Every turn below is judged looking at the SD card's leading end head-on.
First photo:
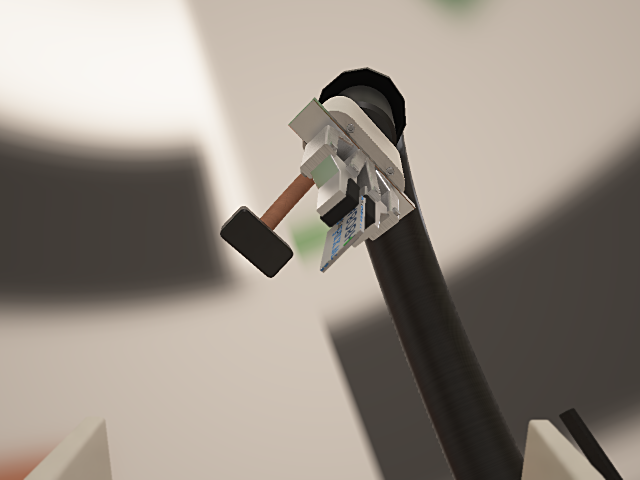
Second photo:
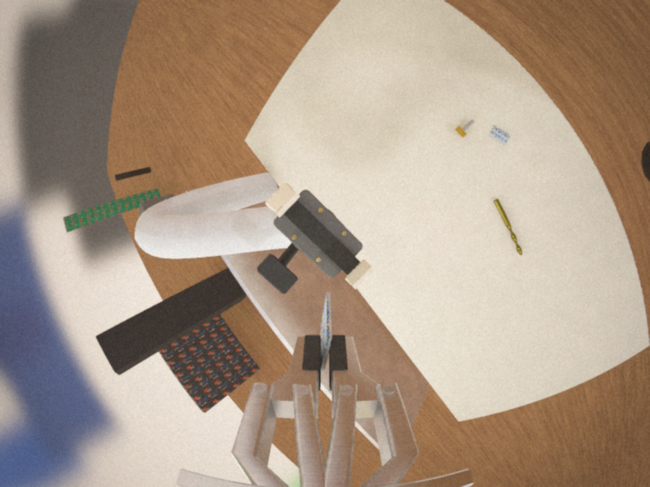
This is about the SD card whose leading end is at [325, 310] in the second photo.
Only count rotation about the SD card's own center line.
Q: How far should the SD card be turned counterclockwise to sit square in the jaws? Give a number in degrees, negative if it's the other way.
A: -7
